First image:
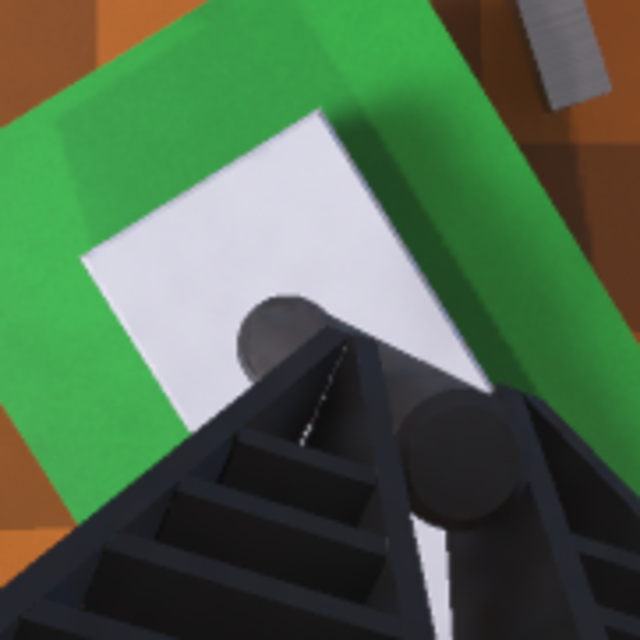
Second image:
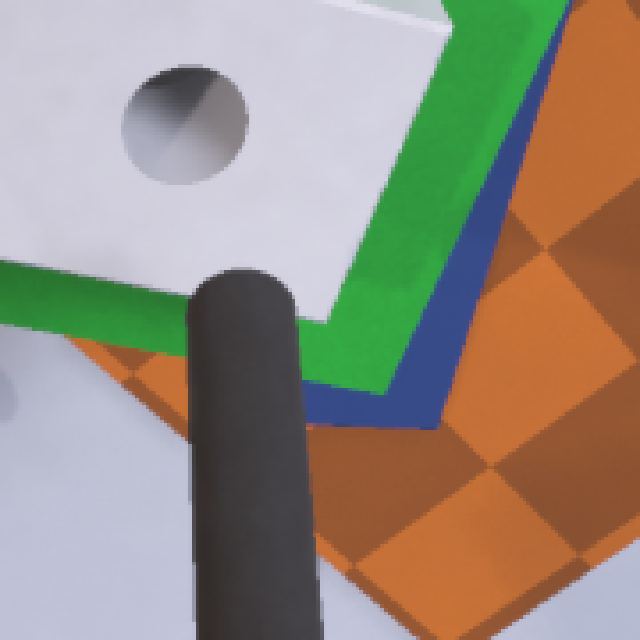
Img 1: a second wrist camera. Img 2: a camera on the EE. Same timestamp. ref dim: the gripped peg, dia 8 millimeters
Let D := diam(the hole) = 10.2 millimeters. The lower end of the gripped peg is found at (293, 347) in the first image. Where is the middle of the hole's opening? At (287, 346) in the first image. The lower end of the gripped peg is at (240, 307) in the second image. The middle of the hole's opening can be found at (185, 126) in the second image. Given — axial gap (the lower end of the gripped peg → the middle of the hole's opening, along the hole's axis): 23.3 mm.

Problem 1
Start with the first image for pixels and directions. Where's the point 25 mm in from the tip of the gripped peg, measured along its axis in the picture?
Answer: (342, 380)
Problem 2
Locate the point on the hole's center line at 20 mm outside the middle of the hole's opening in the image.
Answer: (289, 356)
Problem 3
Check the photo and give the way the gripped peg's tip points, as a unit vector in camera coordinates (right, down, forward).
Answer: [-0.17, -0.09, 0.98]
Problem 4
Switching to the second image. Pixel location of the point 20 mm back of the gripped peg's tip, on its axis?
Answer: (251, 497)
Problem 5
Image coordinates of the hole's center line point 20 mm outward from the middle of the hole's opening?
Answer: (228, 270)
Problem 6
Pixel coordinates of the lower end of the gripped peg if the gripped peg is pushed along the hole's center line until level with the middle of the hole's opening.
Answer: (189, 137)
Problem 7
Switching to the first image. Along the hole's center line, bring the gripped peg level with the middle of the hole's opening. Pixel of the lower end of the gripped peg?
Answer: (291, 336)
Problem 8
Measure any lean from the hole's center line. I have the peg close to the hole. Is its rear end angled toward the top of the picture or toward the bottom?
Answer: Bottom
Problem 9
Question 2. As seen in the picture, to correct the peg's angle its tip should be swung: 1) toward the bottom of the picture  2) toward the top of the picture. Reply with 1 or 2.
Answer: 1
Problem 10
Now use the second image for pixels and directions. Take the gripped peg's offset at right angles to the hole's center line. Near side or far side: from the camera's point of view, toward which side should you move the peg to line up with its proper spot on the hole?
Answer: Near side
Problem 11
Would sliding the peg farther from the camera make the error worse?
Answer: Yes
